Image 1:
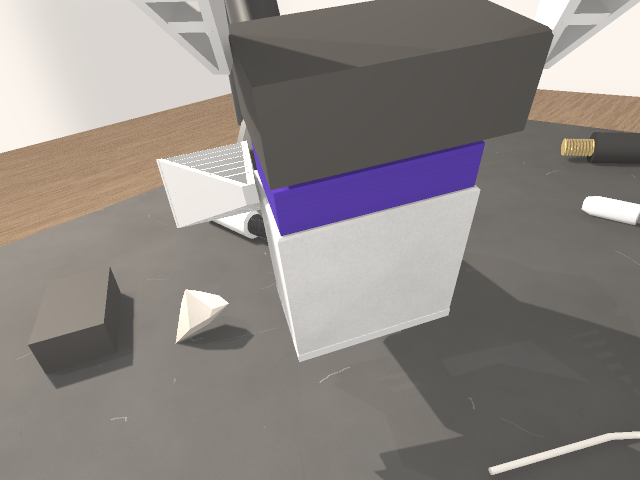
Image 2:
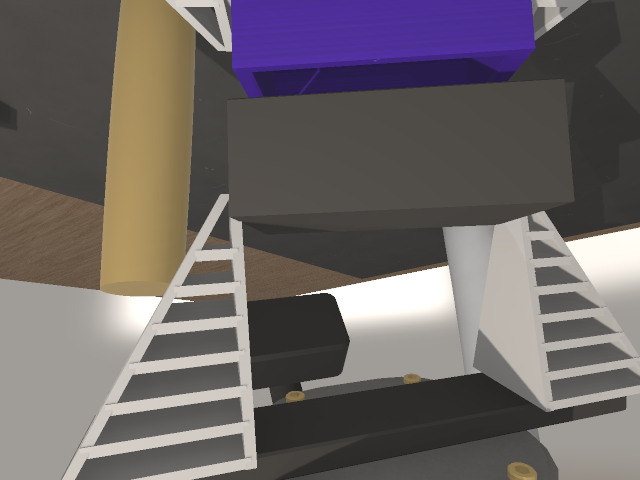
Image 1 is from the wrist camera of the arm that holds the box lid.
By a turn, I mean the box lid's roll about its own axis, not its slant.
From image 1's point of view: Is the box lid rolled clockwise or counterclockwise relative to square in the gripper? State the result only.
Counterclockwise
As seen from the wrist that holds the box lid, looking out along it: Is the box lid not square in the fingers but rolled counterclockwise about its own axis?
Yes
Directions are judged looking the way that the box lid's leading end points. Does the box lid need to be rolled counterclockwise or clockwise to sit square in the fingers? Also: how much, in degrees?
18° clockwise
